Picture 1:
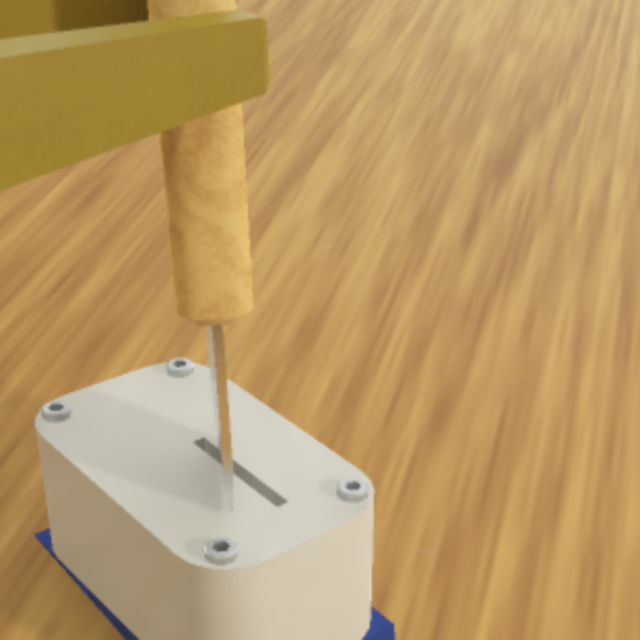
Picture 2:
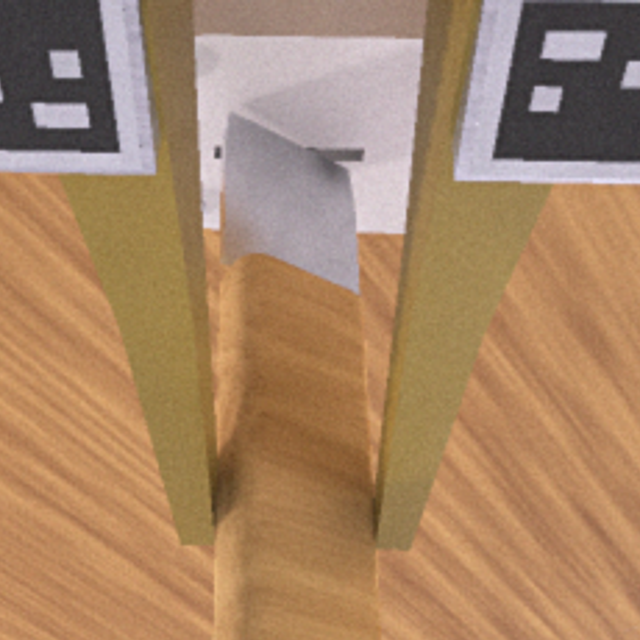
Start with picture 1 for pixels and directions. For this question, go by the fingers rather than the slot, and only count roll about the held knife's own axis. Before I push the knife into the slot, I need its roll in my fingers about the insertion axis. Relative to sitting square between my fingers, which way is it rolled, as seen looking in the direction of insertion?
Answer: Clockwise
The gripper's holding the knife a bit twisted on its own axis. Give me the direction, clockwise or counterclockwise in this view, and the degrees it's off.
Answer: Clockwise, 30°
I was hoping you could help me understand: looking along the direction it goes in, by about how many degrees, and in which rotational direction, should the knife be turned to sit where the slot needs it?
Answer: 30° counterclockwise
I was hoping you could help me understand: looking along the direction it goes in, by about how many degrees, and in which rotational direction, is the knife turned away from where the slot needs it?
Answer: 30° clockwise
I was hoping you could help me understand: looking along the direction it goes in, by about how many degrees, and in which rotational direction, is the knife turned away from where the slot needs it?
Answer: 30° clockwise
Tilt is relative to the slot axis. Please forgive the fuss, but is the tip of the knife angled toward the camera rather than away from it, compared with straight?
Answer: Yes
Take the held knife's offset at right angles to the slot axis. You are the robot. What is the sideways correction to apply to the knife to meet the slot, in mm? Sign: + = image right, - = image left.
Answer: +2.3 mm
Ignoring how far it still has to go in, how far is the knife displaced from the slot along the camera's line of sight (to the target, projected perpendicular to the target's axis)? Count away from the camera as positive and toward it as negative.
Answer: -1.5 mm
